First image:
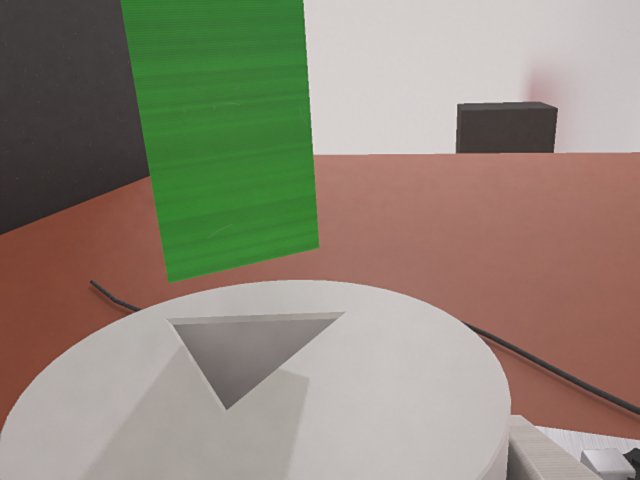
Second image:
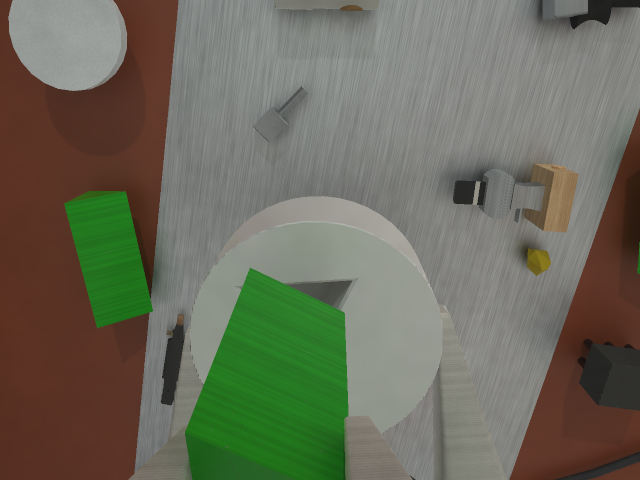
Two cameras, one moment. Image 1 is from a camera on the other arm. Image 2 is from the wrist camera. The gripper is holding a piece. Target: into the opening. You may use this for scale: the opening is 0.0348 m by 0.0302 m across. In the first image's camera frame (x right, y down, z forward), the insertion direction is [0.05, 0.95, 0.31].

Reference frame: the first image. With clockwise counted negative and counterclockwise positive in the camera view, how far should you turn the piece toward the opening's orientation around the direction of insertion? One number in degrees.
+32°
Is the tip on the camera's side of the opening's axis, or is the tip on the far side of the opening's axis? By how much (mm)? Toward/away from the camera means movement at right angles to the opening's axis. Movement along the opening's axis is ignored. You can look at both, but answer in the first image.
Far side, 8.1 mm
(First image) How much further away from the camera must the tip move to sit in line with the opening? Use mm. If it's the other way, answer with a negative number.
-8.1
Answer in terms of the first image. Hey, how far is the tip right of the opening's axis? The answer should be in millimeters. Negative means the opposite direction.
-0.5
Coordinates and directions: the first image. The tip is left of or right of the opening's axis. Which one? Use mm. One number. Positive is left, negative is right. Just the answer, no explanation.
0.5
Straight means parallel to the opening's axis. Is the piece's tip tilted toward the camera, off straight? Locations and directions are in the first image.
No.
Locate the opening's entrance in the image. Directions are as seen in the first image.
(246, 341)
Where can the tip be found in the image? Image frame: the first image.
(234, 251)
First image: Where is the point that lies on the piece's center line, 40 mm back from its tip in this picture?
(207, 31)
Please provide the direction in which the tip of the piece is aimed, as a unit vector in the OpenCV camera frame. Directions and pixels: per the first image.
[0.06, 0.94, 0.34]
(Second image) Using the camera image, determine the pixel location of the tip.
(284, 314)
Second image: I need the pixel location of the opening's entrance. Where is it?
(298, 315)
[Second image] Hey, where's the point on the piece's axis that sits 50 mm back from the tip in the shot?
(261, 436)
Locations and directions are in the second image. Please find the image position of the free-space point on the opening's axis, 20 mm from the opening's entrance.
(294, 347)
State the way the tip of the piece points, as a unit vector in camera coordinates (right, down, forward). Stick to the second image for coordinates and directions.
[0.03, -0.33, 0.94]
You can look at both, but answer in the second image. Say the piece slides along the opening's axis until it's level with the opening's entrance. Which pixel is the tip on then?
(289, 292)
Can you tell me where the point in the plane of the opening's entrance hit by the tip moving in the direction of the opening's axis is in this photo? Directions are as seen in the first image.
(241, 322)
